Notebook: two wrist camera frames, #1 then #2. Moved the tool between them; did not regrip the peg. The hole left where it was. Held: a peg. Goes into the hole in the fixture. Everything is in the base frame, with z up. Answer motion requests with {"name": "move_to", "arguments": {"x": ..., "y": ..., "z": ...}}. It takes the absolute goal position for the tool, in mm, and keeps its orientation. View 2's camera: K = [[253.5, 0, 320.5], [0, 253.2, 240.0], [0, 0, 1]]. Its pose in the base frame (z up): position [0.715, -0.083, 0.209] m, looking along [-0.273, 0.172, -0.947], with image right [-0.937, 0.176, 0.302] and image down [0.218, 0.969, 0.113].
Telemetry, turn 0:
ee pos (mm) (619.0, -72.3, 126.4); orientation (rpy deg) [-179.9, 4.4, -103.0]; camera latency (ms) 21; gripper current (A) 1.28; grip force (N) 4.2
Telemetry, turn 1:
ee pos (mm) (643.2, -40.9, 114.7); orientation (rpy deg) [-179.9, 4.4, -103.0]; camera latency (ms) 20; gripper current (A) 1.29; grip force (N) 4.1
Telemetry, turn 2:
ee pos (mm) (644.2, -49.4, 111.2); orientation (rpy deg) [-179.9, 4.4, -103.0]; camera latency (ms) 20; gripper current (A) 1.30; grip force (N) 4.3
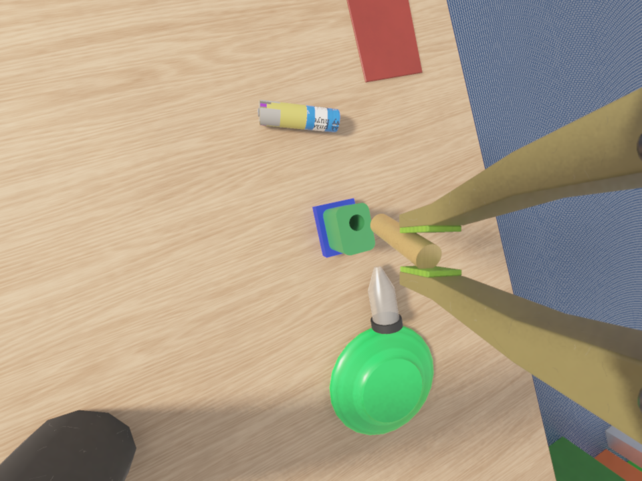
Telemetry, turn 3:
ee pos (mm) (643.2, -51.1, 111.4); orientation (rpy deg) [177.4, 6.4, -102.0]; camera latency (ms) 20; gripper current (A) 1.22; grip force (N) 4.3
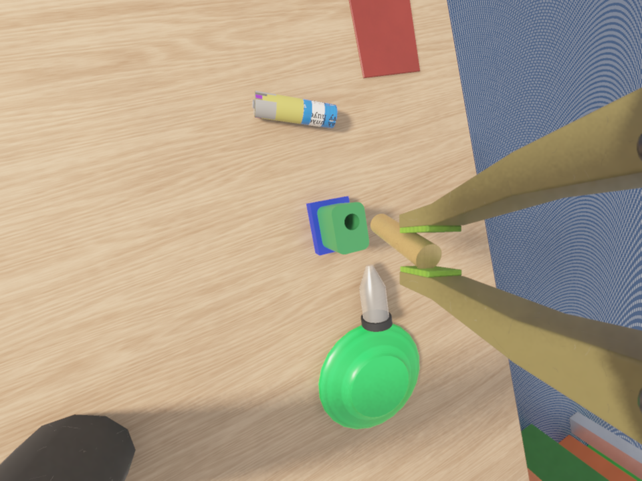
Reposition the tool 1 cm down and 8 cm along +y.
{"name": "move_to", "arguments": {"x": 643.2, "y": 28.9, "z": 101.4}}
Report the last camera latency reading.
20 ms
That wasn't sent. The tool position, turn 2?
(644.2, -49.4, 111.2)
